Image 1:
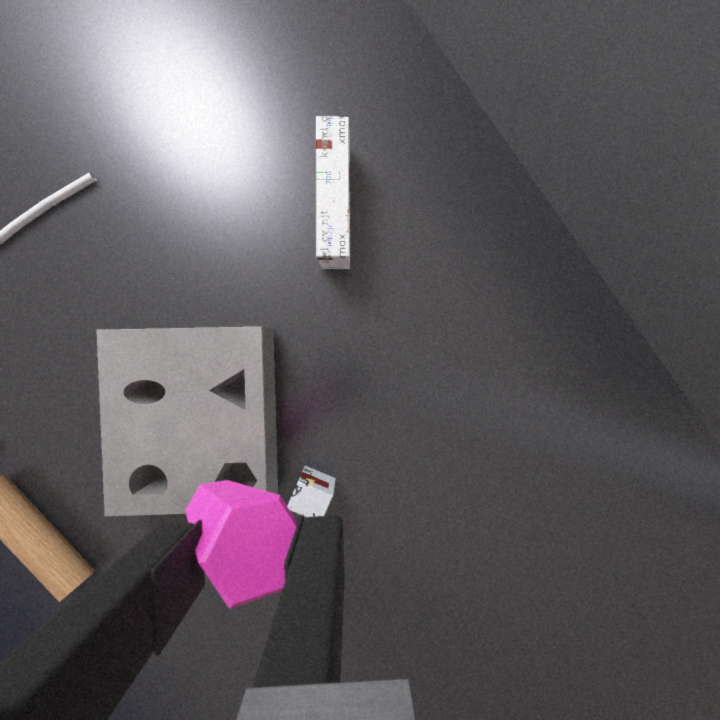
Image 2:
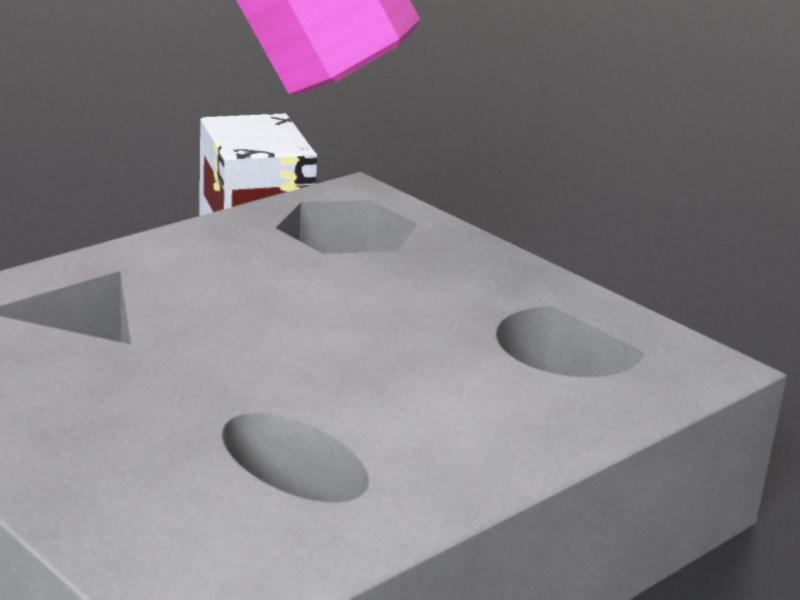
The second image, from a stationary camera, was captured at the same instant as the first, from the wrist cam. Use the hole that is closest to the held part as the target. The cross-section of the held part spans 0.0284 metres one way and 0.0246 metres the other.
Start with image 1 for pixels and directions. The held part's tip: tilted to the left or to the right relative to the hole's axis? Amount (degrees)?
left, 28°
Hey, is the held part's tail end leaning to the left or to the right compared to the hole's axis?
right
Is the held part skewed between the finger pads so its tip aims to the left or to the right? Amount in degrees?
left, 29°
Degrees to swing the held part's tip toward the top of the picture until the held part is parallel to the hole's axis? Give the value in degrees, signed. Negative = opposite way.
+17
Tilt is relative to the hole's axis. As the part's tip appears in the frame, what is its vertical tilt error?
Tip tilted down
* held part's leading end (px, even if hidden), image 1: (213, 504)
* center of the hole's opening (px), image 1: (235, 481)
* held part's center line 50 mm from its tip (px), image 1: (225, 516)
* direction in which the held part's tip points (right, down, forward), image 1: [-0.49, 0.27, 0.83]
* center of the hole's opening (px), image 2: (347, 225)
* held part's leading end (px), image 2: (357, 62)
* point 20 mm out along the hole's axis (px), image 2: (353, 130)
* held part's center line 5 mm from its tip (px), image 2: (344, 38)
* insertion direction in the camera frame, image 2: [-0.07, 0.89, 0.45]
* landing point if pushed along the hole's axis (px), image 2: (347, 226)
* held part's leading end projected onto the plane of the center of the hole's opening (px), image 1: (235, 481)
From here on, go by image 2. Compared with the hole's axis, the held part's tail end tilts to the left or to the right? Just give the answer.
left
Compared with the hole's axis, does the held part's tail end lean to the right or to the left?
left
